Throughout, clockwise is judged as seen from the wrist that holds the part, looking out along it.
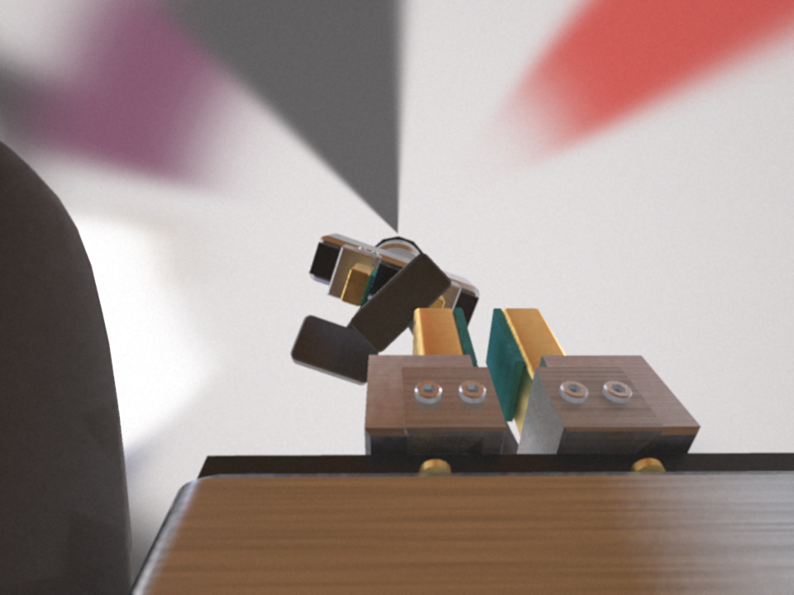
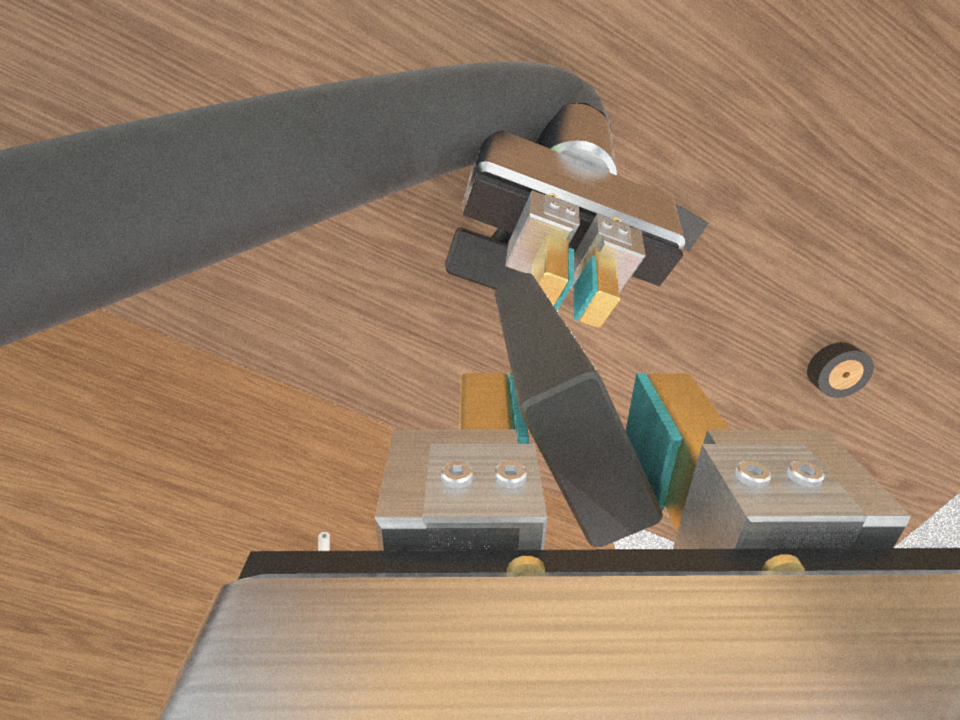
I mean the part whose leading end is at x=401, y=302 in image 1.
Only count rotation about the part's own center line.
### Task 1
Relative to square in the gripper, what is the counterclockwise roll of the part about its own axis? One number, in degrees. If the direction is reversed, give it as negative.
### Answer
27
